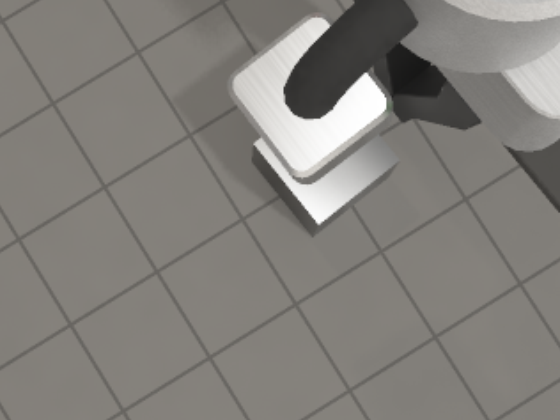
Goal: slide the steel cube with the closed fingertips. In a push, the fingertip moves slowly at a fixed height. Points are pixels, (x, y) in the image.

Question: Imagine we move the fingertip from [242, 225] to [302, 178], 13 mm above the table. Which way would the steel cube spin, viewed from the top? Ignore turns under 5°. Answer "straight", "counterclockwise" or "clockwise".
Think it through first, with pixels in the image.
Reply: In the image, it goes mostly right.
The center of mass is at [323, 161].
The push's line passes through the center of mass.
Pushing right, through the center of mass, slides it with almost no turn.
Answer: straight
